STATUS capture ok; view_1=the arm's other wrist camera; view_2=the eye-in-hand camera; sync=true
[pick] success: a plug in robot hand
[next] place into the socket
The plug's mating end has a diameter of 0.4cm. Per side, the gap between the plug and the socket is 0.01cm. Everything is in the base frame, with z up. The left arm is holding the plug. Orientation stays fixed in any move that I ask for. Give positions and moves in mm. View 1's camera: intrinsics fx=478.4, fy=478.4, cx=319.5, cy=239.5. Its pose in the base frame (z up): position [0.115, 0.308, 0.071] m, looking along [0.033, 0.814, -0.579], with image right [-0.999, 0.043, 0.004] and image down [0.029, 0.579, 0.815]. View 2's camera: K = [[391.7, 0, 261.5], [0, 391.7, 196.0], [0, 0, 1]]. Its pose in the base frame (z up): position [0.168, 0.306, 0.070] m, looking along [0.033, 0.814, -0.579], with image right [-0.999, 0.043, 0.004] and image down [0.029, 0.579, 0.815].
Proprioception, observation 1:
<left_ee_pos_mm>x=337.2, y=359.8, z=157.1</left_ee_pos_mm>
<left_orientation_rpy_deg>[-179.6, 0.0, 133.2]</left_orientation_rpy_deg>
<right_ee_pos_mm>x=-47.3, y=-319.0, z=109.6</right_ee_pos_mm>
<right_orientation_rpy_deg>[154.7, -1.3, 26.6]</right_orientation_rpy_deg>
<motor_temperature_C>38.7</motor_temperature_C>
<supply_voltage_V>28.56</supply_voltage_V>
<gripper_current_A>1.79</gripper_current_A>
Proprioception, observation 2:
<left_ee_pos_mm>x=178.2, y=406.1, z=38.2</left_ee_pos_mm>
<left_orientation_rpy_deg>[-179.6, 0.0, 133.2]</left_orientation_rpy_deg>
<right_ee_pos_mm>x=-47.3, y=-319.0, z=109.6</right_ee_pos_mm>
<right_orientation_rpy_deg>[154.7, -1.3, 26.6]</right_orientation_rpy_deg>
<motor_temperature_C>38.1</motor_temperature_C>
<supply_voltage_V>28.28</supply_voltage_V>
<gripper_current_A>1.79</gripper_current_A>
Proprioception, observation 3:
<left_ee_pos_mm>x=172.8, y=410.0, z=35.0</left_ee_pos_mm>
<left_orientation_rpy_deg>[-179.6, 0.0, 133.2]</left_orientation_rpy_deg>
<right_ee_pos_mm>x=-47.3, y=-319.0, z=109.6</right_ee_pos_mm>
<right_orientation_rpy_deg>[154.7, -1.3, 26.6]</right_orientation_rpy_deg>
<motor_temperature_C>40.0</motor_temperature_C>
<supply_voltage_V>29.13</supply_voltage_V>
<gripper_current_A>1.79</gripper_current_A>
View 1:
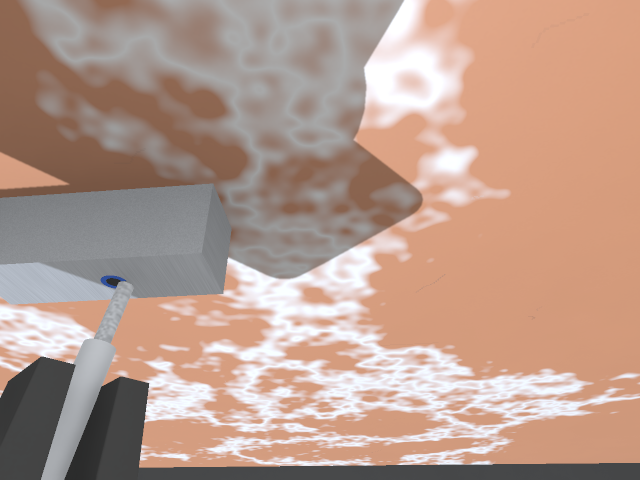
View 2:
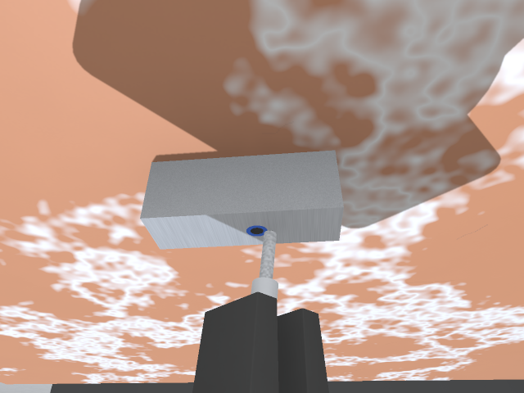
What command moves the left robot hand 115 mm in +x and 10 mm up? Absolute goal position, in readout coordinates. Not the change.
x=287.8, y=410.0, z=45.0
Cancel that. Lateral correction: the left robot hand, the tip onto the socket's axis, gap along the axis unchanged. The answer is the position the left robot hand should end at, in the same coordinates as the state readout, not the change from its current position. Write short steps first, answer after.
Now at x=172.8, y=410.0, z=35.0
Move by x=4.4, y=1.8, z=0.0
x: 172.8 + 4.4 = 177.2
y: 410.0 + 1.8 = 411.8
z: 35.0 + 0.0 = 35.0
So: x=177.2, y=411.8, z=35.0
